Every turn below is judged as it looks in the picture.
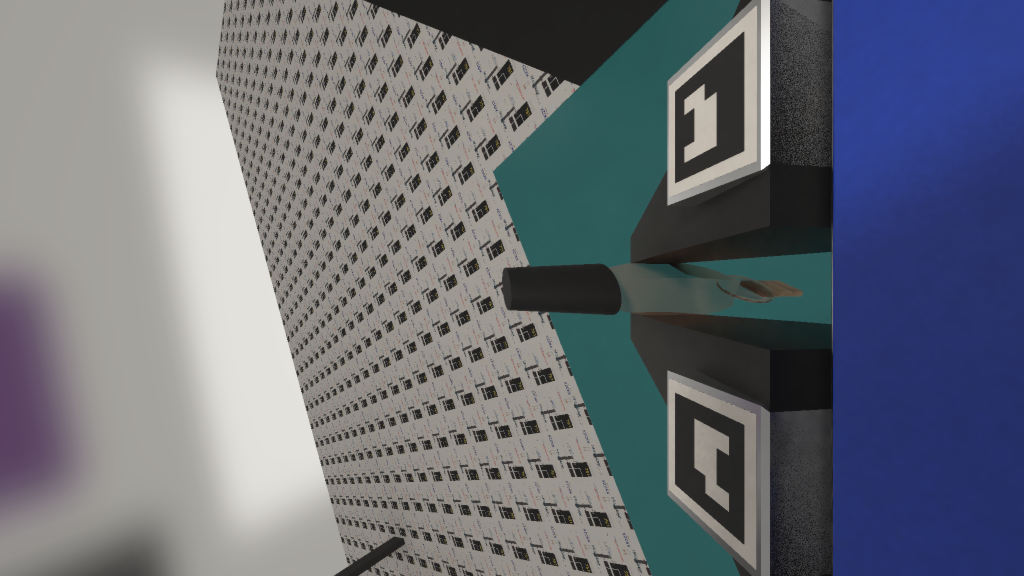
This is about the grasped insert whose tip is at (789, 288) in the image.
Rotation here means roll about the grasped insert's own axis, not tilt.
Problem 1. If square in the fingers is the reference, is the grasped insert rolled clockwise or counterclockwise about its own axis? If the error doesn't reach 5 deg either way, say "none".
clockwise
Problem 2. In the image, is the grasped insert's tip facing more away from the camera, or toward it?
away
